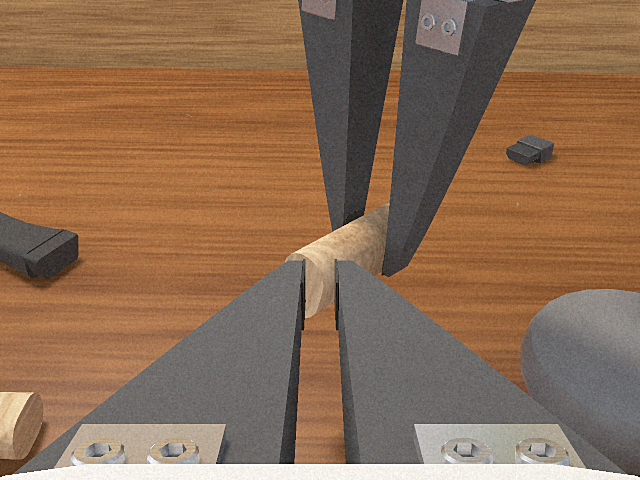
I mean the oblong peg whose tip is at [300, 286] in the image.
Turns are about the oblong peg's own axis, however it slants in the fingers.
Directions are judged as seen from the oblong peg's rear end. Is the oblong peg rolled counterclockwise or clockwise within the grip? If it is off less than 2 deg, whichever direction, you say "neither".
counterclockwise
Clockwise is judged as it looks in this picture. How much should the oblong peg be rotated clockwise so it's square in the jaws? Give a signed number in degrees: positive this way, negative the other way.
-11.5
